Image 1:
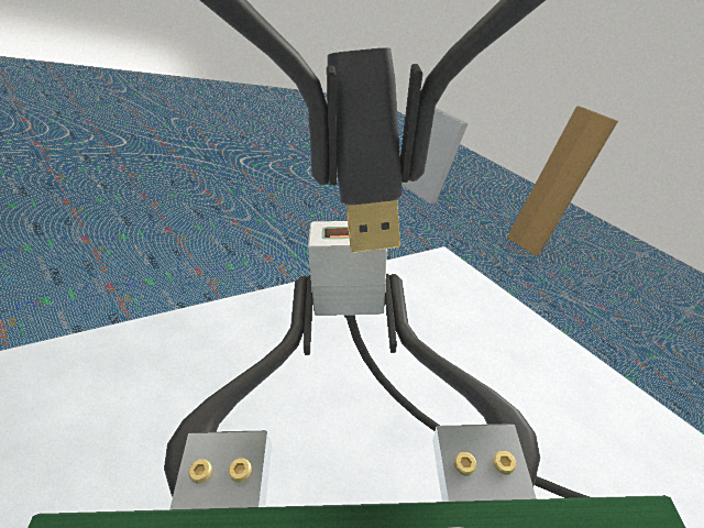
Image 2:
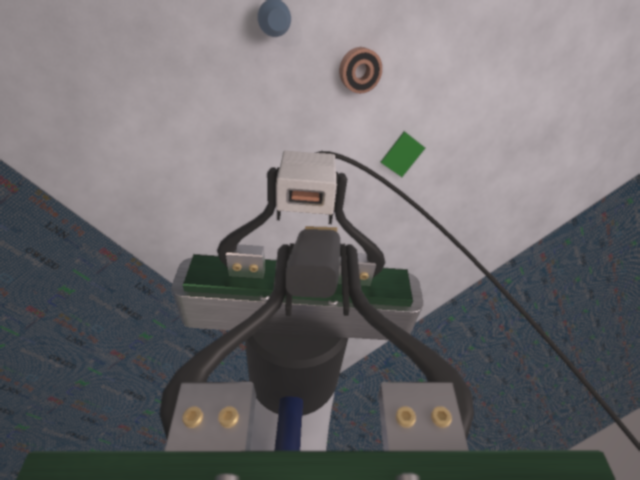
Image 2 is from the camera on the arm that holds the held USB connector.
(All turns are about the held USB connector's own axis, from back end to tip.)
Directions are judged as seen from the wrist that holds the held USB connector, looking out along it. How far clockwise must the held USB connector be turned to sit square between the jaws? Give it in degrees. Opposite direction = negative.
-1

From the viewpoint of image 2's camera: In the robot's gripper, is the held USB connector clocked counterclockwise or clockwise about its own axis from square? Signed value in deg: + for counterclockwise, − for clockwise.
-1
